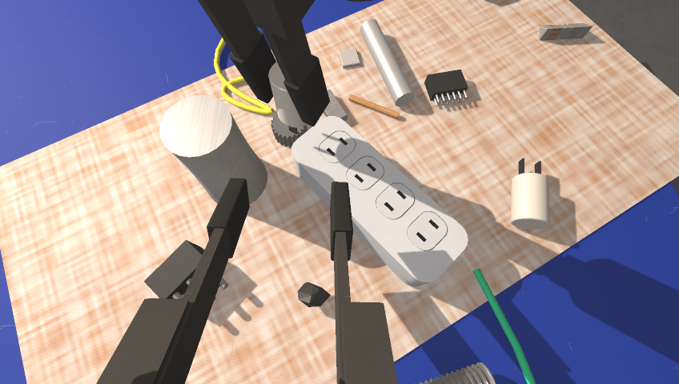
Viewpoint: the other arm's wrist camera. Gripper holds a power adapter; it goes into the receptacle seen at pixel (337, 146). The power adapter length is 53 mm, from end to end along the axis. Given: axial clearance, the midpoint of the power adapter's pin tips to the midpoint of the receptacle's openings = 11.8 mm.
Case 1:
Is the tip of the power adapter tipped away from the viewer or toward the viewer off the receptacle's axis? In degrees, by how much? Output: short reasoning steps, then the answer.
If it were straight, the power adapter would be seen about 33° from end-on
It's seen about 34° from end-on
Its back end leans 34 - 33 = 1° away from the viewer, so its tip points toward the viewer
=> 1° toward
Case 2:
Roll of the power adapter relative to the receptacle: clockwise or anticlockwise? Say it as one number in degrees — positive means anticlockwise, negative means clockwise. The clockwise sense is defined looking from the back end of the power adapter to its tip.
15
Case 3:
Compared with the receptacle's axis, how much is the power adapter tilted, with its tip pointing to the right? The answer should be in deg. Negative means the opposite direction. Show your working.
Tip at (298, 125)
10 mm back along its center line: (297, 117)
If it were straight, that would be at (296, 117)
The difference has a component of 0.4 px to the right
At about 1.45 px/mm, that's 0.4 / 1.45 = 0.3 mm
Its back end leans asin(0.3 / 10) = 2° that way, so its tip points to the left
=> -2
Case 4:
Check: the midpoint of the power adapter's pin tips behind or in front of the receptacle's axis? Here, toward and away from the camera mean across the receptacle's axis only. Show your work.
Tip at (298, 125), receptacle at (337, 146)
Gap along the axis ≈ 11.8 mm
Pushed straight in, it lands at (300, 134)
Its miss has a component of 16.1 px away from the viewer
Scale that way ≈ 1.17 px/mm
Offset = 16.1 / 1.17 = 13.8 mm
=> Behind
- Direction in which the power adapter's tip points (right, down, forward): [-0.02, 0.37, 0.93]
